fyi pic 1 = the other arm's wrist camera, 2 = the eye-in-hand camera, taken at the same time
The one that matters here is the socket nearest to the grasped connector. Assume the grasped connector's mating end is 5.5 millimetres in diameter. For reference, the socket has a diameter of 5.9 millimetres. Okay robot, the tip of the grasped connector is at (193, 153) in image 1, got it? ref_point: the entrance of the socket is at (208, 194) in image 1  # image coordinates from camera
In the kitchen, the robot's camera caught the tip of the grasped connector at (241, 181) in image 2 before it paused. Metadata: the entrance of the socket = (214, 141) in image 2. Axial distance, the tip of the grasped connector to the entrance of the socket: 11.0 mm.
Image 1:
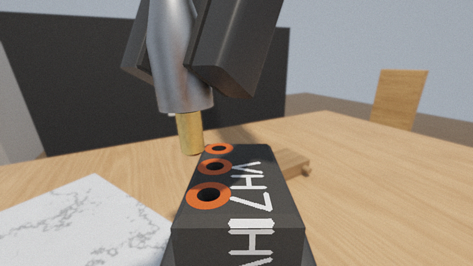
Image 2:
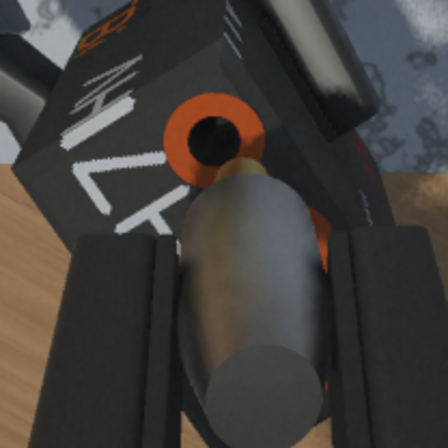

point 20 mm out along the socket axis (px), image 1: (204, 116)
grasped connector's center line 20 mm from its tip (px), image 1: (180, 64)
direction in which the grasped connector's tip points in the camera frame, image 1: [0.07, 0.95, 0.31]
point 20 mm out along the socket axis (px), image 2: (207, 241)
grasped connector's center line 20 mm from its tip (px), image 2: (253, 299)
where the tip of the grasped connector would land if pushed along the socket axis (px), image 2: (241, 132)
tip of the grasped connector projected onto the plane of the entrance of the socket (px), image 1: (197, 192)
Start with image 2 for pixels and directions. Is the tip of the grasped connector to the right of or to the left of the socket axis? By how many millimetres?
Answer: 3 mm right
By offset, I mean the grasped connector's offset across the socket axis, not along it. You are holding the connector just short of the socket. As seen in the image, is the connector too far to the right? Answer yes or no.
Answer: Yes
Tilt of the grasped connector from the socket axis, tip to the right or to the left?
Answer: left
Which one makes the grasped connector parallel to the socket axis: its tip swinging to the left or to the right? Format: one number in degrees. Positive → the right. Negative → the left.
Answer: 3
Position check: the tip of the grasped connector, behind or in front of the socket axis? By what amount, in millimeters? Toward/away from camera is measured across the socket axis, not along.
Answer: 1 mm in front
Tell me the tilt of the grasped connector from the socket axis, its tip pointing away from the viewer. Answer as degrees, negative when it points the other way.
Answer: 2
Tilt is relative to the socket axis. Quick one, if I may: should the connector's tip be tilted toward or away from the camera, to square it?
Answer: Toward
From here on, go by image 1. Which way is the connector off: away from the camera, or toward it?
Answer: away
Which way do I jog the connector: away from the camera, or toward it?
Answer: toward
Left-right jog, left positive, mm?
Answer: -3 mm
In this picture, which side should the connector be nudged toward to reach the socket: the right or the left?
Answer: It should be nudged toward the right.
